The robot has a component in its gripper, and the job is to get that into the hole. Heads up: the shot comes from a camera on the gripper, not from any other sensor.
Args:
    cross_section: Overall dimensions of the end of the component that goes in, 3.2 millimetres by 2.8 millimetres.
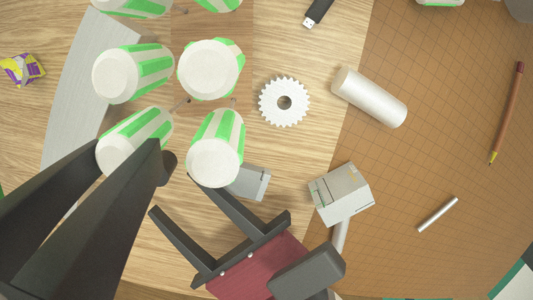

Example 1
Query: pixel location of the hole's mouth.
x=188, y=100

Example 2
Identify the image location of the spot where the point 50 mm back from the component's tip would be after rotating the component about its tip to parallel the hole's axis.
x=167, y=116

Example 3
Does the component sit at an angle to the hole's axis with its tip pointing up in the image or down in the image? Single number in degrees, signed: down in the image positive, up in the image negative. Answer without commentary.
0.7

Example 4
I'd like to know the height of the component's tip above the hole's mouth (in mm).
0.2 mm

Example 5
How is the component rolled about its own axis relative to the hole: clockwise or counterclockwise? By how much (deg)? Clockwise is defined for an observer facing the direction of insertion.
Hard to tell from this view: probably between 32.0 degrees clockwise and 28.0 degrees counterclockwise. A closer look or another angle would help.

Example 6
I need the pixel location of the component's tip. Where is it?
x=187, y=98

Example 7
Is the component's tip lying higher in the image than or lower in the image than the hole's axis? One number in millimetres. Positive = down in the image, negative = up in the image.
-2.2

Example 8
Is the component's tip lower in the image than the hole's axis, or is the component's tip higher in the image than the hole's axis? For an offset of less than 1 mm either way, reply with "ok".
Higher

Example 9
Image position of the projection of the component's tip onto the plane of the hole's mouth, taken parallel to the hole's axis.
x=187, y=98
